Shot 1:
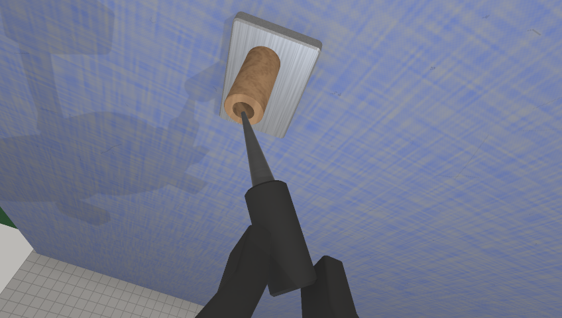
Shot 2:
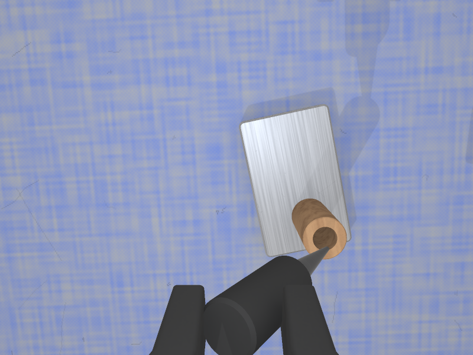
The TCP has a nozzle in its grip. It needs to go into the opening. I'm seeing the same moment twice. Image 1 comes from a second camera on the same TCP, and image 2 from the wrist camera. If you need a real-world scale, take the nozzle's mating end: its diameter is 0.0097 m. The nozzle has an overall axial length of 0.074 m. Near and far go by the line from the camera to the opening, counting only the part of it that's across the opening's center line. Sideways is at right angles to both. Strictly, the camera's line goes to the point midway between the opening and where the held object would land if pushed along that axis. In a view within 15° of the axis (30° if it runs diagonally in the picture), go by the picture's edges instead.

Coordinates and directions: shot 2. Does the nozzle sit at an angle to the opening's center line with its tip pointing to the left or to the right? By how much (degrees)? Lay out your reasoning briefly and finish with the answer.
Tip at x=327, y=248
50 mm back along its center line: x=270, y=295
If it were straight, that would be at x=364, y=306
The difference has a component of 89.4 px to the left
At about 3.41 px/mm, that's 89.4 / 3.41 = 26.2 mm
Its back end leans asin(26.2 / 50) = 32° that way, so its tip points to the right
Final answer: Right, 32 degrees
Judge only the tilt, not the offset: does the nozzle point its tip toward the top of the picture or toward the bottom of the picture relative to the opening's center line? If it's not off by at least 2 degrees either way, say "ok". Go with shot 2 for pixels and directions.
ok
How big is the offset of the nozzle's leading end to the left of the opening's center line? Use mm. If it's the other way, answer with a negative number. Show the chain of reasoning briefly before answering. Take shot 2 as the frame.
Tip at x=327, y=248, opening at x=325, y=238
Gap along the axis ≈ 4.0 mm
Pushed straight in, it lands at x=325, y=245
Its miss has a component of 0.3 px to the right
Scale that way ≈ 2.39 px/mm
Offset = 0.3 / 2.39 = 0.1 mm
Final answer: -0.1
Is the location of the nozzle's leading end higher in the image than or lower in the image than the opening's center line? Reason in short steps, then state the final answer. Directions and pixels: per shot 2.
Tip at x=327, y=248, opening at x=325, y=238
Gap along the axis ≈ 4.0 mm
Pushed straight in, it lands at x=325, y=245
Its miss has a component of 6.9 px toward the bottom of the picture
Scale that way ≈ 2.3 px/mm
Offset = 6.9 / 2.3 = 3.0 mm
Final answer: Lower
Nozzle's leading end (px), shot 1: x=243, y=112
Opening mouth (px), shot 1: x=243, y=110
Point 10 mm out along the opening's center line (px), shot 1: x=236, y=126
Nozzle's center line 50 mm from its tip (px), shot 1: x=275, y=222
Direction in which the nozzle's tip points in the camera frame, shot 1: [-0.29, -0.87, 0.39]
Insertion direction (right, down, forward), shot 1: [0.20, -0.77, 0.61]
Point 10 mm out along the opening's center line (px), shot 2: x=330, y=246
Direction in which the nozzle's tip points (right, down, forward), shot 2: [0.54, -0.13, 0.83]
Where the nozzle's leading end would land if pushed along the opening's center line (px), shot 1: x=245, y=106
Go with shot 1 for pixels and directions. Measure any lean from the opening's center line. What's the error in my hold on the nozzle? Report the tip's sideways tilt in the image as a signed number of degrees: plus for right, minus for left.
-31°
